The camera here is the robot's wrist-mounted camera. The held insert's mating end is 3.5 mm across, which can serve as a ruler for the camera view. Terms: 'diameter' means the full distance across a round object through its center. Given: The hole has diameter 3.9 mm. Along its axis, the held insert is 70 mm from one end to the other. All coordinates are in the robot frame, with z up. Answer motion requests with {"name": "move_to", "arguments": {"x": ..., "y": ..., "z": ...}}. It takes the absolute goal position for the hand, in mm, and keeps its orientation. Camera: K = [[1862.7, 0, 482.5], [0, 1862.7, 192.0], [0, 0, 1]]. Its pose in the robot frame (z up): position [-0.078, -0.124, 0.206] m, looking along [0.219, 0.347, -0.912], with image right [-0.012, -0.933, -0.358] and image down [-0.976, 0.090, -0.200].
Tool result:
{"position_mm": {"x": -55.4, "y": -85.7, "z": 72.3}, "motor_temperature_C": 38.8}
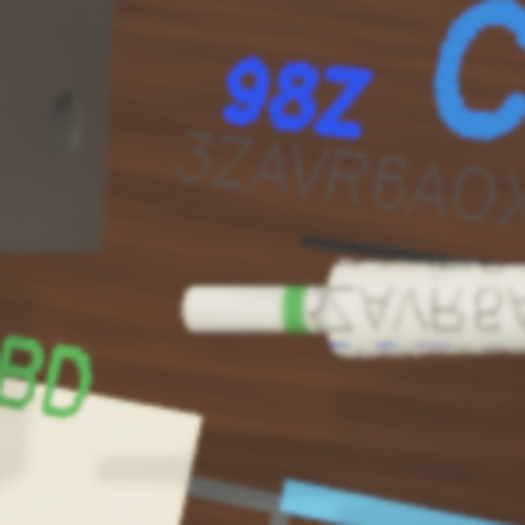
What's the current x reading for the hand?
-55.4 mm
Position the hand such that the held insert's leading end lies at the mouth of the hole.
{"name": "move_to", "arguments": {"x": -46.9, "y": -90.5, "z": 97.8}}
